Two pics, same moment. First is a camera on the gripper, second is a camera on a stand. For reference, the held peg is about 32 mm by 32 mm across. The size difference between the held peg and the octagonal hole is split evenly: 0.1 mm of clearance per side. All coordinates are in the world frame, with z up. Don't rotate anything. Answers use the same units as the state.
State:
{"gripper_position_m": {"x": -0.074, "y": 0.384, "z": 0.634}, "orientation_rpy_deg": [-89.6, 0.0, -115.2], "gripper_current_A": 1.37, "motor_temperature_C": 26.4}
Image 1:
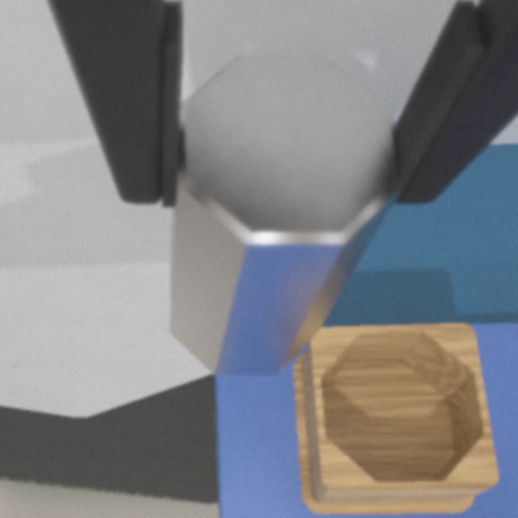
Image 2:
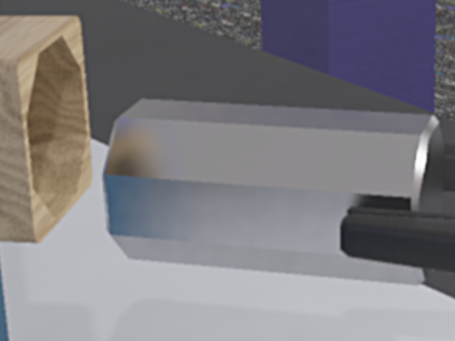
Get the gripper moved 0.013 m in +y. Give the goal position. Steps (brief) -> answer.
Now at {"x": -0.074, "y": 0.384, "z": 0.634}
Move by {"x": 0.000, "y": 0.013, "z": 0.000}
x: -0.074 + 0.000 = -0.074
y: 0.384 + 0.013 = 0.397
z: 0.634 + 0.000 = 0.634
So: {"x": -0.074, "y": 0.397, "z": 0.634}

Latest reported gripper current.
1.37 A
